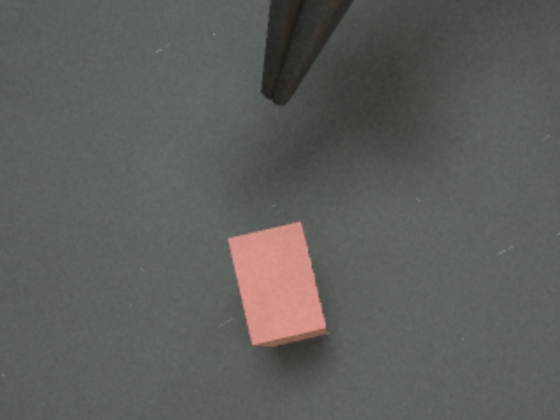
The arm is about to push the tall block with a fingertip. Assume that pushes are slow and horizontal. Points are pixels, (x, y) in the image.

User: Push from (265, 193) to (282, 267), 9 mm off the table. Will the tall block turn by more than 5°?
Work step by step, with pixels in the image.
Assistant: In the image, it goes mostly down.
The center of mass is at (284, 292). Projected to the push's height, it's at (289, 298).
The push's line passes through the center of mass.
Pushing down, through the center of mass, slides it with almost no turn.
Answer: No.
